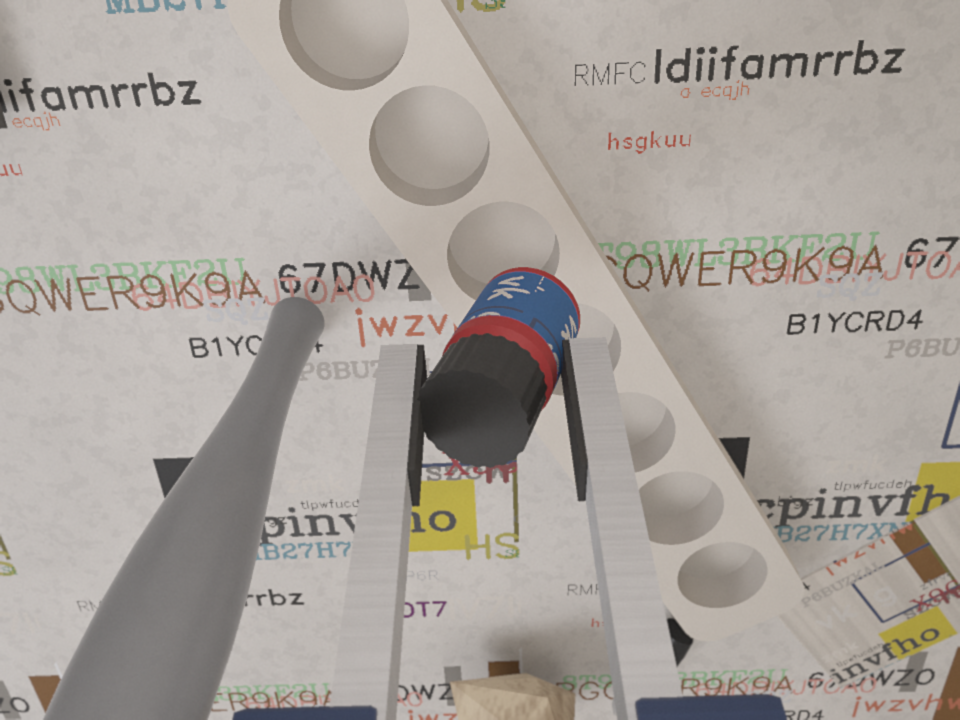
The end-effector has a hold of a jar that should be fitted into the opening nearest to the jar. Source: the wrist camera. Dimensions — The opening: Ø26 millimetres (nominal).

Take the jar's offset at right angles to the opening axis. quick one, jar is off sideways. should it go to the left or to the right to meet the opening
to the left

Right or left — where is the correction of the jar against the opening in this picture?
Left

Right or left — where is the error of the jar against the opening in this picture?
Right

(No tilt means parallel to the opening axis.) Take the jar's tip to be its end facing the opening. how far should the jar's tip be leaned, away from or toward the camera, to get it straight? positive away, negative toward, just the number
+2°

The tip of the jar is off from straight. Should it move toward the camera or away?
away

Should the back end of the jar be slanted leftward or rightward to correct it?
It should be slanted rightward.

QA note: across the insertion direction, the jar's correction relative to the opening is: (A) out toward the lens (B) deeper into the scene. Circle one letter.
A

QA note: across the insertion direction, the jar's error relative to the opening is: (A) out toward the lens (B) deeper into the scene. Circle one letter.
B

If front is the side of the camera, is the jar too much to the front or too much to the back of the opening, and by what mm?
Too much to the back, 3.0 mm.
